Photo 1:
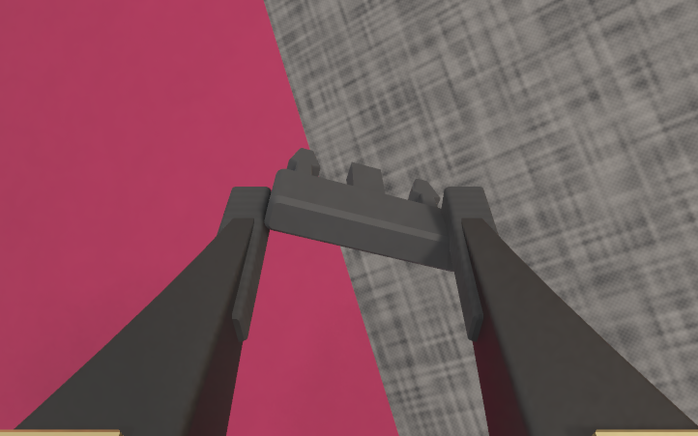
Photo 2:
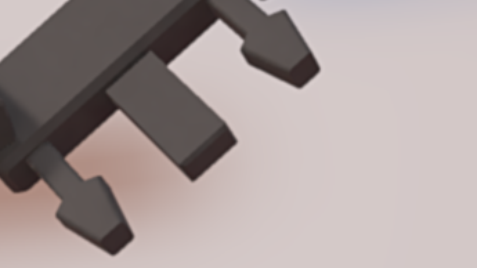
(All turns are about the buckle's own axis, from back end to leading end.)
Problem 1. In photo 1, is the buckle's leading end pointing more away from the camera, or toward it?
away

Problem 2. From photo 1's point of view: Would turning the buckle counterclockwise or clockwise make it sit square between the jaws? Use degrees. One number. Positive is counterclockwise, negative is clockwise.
17

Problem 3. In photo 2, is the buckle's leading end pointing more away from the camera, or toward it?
toward

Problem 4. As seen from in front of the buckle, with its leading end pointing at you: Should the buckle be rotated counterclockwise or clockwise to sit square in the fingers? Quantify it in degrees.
clockwise, 17°

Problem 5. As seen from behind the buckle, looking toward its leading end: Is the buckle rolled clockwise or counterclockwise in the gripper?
clockwise

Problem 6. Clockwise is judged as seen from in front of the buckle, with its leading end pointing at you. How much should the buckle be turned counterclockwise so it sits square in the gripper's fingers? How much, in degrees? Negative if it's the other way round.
-17
